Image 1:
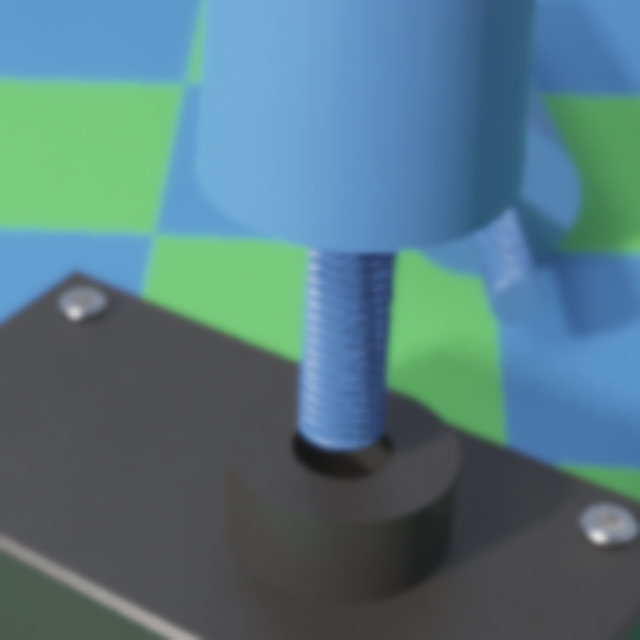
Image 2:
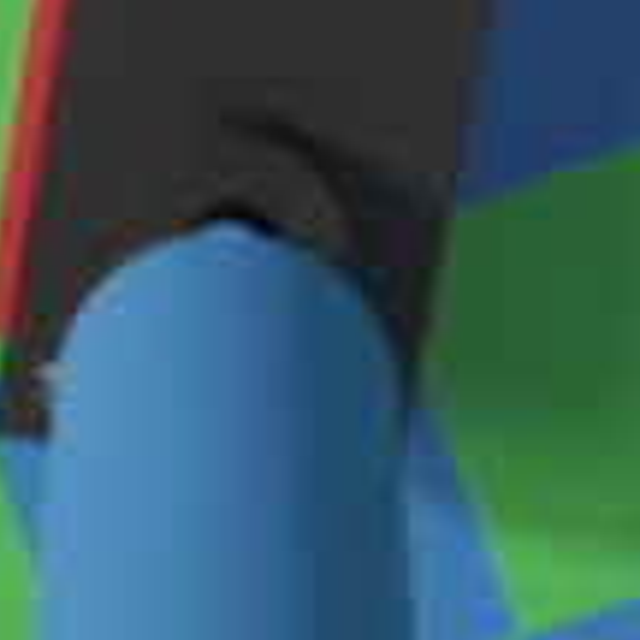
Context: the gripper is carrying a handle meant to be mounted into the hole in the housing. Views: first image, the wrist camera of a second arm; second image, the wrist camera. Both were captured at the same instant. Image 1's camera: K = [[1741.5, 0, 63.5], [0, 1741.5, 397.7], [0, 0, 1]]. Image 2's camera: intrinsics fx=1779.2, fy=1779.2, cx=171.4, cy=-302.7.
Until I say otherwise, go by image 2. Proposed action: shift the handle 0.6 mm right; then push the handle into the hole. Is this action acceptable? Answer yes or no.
Yes. It's already straight, so go ahead.
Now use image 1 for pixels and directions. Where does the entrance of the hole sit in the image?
(342, 447)
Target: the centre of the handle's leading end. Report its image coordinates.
(341, 424)
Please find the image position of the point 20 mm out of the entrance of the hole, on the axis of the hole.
(358, 204)
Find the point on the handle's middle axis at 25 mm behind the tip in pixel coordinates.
(362, 103)
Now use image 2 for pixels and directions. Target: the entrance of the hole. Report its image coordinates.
(235, 249)
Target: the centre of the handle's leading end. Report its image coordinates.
(227, 263)
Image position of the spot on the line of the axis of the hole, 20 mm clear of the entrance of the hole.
(235, 375)
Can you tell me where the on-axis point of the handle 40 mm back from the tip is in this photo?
(223, 584)
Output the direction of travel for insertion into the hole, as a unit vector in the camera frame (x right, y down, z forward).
[0.04, -0.08, 1.00]
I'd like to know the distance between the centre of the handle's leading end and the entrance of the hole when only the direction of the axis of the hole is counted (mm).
2.4 mm
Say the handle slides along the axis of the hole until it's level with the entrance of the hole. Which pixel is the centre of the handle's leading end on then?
(227, 249)
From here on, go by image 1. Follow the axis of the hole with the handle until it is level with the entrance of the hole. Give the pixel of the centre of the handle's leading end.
(339, 451)
